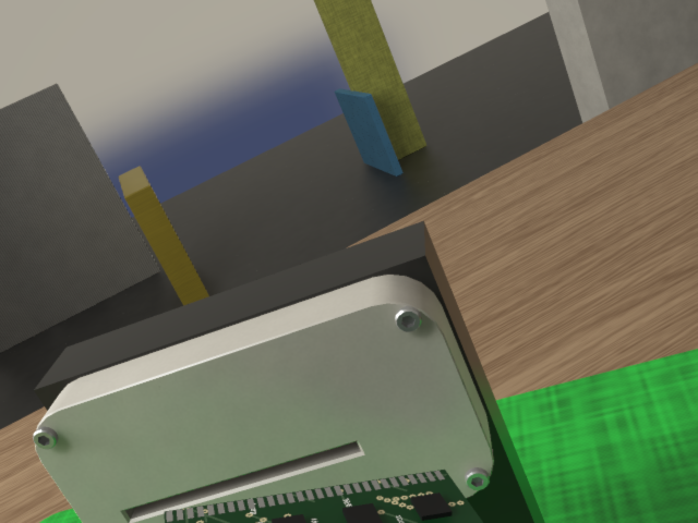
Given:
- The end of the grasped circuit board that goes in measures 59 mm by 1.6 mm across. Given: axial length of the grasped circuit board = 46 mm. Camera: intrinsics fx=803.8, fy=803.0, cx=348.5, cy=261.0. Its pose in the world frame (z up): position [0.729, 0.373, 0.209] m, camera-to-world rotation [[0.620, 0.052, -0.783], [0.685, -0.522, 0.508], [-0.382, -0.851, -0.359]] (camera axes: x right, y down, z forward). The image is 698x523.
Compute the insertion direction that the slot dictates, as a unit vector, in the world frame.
[-0.69, 0.72, 0.00]
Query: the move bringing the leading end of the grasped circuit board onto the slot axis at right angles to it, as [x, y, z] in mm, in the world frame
[-15.8, -15.1, -3.9]
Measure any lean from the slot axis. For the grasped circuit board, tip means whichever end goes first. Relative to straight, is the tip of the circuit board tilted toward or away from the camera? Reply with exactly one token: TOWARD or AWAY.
AWAY
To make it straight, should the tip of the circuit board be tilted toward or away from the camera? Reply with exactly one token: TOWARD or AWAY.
TOWARD
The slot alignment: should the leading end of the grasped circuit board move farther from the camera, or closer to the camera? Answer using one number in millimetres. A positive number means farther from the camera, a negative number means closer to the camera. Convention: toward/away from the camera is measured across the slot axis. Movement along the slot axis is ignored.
15.8
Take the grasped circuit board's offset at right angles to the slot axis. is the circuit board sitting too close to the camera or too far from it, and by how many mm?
too close to the camera, 15.8 mm
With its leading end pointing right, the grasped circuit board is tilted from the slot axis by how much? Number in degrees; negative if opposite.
-16
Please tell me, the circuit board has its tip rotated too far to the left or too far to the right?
Too far to the left.
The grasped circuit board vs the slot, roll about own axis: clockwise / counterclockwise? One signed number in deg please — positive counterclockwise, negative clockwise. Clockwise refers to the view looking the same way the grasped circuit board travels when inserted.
-23
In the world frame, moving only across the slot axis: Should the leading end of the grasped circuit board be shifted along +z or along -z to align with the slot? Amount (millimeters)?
-z, 3.9 mm
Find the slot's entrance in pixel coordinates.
[238, 483]
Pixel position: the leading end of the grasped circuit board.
[310, 492]
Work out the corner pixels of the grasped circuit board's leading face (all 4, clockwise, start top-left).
[168, 510], [440, 469], [440, 476], [169, 517]
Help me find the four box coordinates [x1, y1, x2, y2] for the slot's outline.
[123, 443, 361, 521]
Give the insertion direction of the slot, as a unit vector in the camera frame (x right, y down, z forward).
[0.07, -0.41, 0.91]
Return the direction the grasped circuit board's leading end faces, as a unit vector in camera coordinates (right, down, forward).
[-0.25, -0.26, 0.93]
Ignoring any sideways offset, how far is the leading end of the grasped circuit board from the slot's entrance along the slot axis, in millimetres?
15.8 mm
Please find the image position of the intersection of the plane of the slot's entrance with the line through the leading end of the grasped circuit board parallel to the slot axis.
[318, 444]
